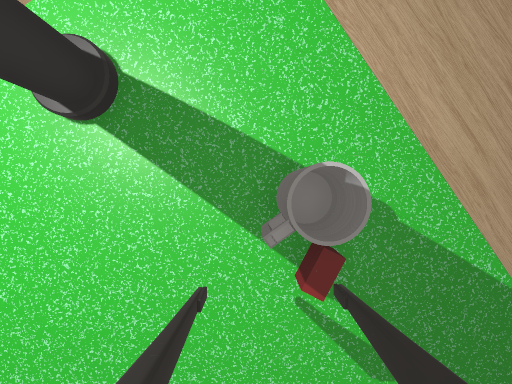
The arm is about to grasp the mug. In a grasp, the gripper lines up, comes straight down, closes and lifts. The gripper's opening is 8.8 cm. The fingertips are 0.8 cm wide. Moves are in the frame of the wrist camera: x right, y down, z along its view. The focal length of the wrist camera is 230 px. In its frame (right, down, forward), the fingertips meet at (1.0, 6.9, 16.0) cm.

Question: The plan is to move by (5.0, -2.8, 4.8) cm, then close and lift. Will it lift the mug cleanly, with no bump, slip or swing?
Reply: No.
